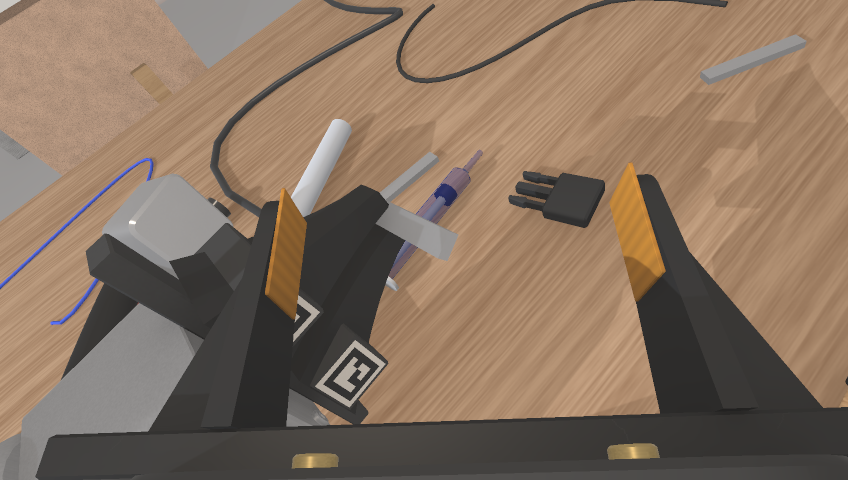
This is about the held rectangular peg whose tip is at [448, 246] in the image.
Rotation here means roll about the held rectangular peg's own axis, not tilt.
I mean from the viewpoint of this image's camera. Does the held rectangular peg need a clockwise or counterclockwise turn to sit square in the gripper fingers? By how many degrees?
clockwise, 25 deg
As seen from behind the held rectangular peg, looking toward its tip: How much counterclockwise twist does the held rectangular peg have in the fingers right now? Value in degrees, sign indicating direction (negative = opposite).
-25
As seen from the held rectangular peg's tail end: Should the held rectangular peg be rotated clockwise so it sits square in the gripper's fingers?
no
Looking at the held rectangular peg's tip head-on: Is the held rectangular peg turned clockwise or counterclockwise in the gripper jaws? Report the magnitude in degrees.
counterclockwise, 25 deg
